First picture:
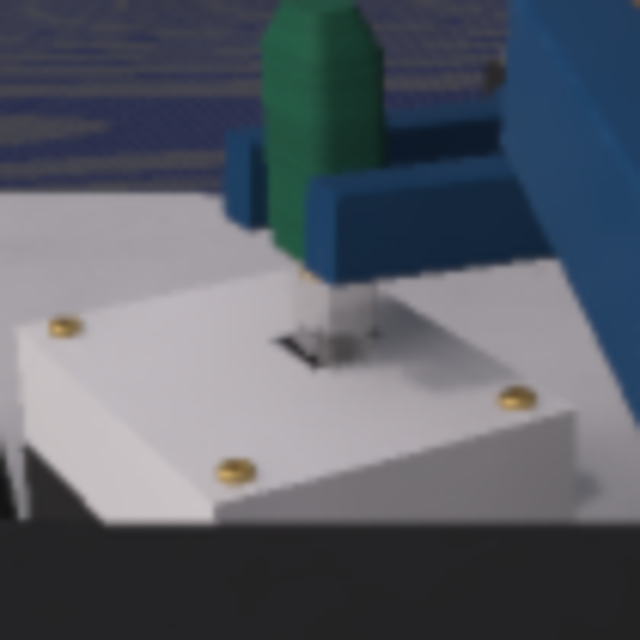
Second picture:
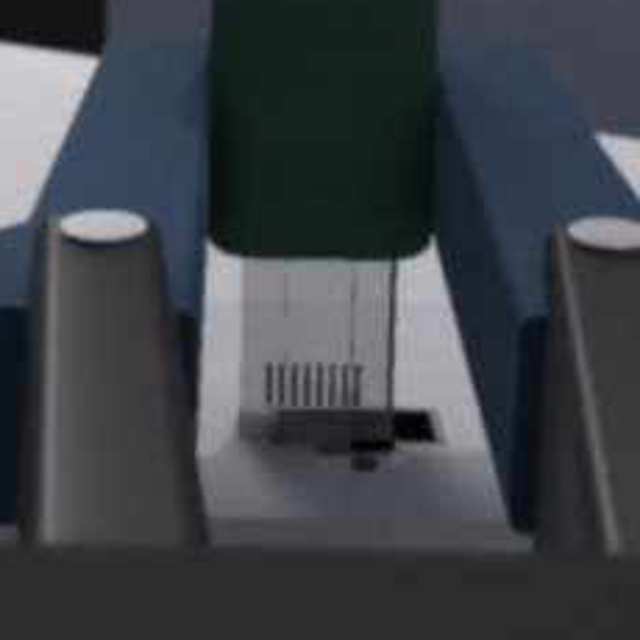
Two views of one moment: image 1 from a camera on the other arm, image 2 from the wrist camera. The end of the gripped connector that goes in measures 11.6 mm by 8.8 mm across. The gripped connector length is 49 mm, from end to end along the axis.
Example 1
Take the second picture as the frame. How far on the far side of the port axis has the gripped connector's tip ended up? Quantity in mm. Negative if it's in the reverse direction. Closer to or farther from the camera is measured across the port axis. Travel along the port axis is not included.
-1.0

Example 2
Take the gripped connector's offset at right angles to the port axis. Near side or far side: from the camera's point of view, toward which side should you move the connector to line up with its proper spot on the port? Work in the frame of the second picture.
Far side

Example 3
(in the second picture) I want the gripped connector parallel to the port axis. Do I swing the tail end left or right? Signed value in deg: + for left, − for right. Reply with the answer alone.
0

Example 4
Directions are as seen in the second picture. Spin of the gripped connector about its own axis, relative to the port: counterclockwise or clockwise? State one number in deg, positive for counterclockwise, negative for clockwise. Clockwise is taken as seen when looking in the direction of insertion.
-1

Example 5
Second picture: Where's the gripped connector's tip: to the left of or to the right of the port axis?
Left

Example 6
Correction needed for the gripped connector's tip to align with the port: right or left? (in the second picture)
Right
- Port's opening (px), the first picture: [317, 348]
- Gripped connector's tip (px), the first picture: [334, 353]
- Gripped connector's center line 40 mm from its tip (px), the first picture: [322, 71]
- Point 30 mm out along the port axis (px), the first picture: [308, 140]
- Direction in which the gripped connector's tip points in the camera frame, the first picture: [0.07, 0.96, 0.25]
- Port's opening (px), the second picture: [356, 425]
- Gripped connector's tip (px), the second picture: [314, 426]
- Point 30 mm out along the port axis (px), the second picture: [366, 46]
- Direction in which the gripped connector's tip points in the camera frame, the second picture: [-0.01, 0.98, 0.21]
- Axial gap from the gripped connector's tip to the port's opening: 0.1 mm
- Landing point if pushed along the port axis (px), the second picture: [314, 428]
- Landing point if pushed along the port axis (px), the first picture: [334, 354]
